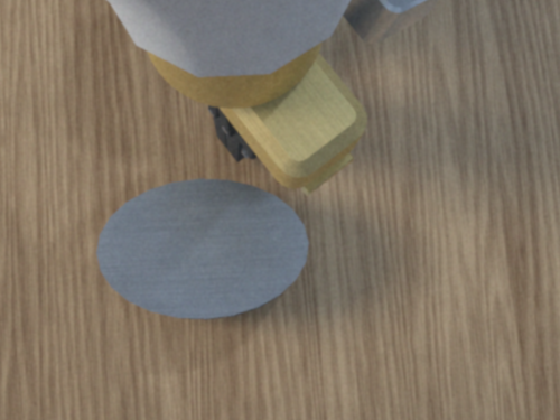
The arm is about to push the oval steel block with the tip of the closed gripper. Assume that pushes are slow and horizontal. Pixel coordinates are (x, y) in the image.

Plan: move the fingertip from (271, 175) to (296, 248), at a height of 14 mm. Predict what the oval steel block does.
It slides, and turns clockwise by about 20° (seen from above).
